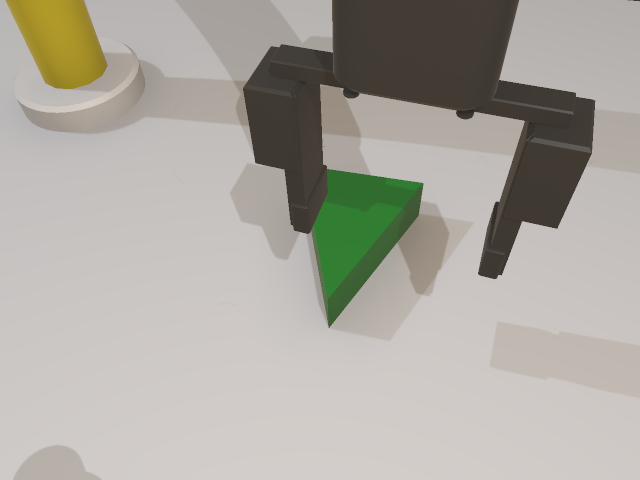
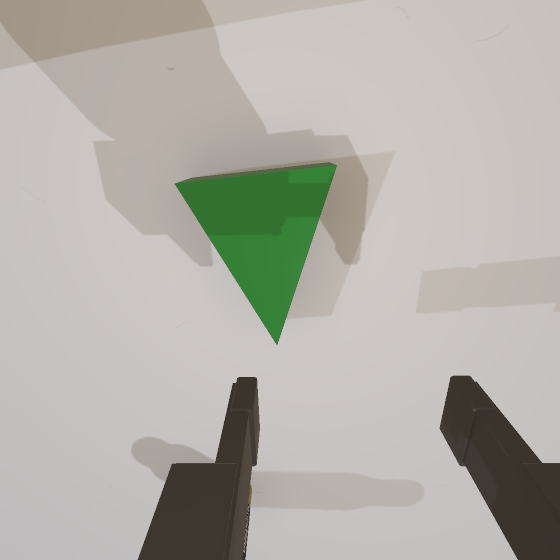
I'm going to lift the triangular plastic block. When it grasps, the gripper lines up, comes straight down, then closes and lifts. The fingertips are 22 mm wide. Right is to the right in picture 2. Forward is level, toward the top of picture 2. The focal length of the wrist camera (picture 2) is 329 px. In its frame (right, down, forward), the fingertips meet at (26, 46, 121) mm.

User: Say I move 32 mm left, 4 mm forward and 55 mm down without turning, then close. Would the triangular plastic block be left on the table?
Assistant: No.

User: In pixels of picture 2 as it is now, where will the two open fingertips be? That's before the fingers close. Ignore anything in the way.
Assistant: (206, 319) and (336, 318)

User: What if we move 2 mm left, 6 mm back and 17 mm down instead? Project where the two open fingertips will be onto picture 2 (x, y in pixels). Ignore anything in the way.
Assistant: (258, 385) and (419, 384)

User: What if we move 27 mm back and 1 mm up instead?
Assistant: (260, 457) and (432, 457)

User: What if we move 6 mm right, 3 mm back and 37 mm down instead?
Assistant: (277, 352) and (420, 351)

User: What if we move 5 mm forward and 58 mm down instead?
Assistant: (266, 316) and (396, 315)

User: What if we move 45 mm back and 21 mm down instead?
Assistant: (264, 445) and (406, 444)

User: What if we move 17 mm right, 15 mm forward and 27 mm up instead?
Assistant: (310, 431) and (559, 431)

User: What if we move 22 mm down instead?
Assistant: (262, 366) and (420, 365)

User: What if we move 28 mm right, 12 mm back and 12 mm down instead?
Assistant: (328, 406) and (493, 405)
